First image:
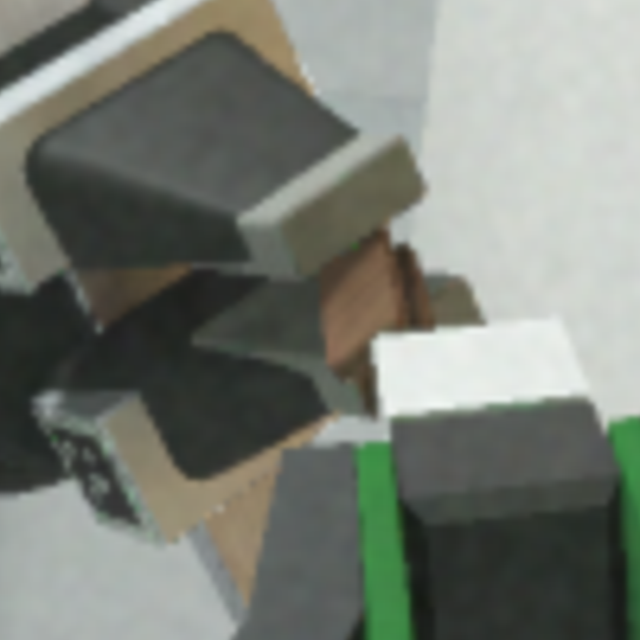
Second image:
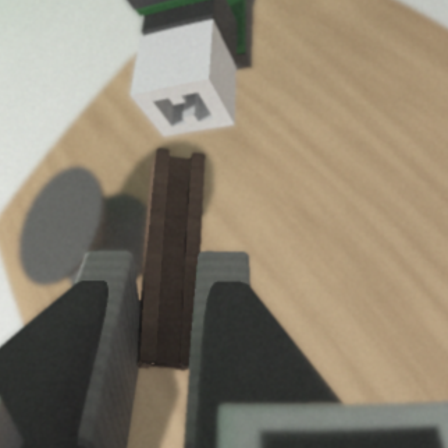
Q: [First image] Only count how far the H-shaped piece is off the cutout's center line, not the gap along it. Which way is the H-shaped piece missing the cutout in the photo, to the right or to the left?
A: It's missing it to the left.
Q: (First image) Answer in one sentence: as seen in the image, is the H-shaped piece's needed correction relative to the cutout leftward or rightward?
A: Its needed correction is rightward.
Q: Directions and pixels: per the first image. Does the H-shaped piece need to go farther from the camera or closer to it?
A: Closer to the camera, by 2 mm.
